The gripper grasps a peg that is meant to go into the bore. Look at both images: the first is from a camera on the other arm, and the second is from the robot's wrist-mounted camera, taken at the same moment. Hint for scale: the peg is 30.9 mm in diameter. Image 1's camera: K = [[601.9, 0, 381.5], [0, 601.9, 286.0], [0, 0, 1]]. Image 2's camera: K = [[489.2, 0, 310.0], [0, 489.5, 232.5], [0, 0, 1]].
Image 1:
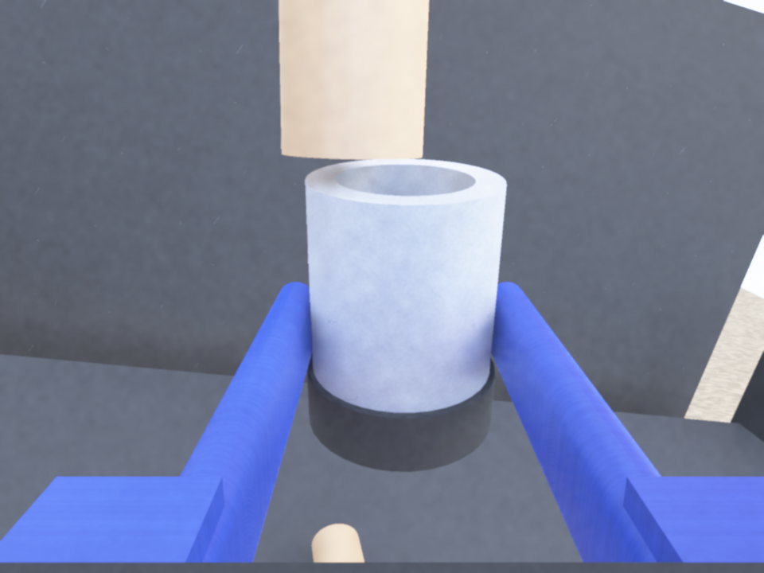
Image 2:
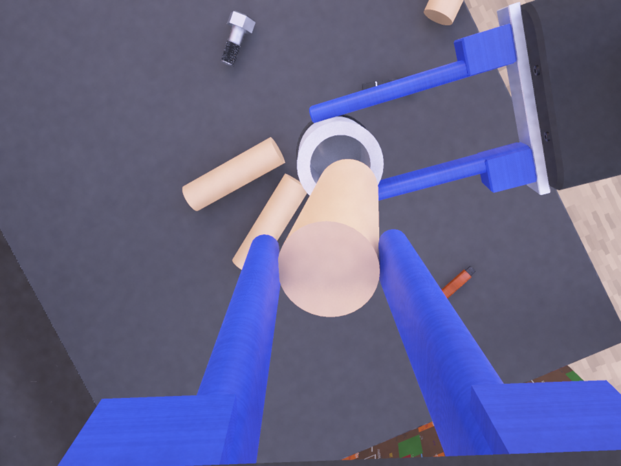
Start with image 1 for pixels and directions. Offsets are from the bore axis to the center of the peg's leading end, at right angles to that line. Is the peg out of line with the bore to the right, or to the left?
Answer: left
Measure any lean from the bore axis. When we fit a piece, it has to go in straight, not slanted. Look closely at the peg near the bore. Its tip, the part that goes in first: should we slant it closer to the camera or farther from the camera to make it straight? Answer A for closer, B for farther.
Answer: B
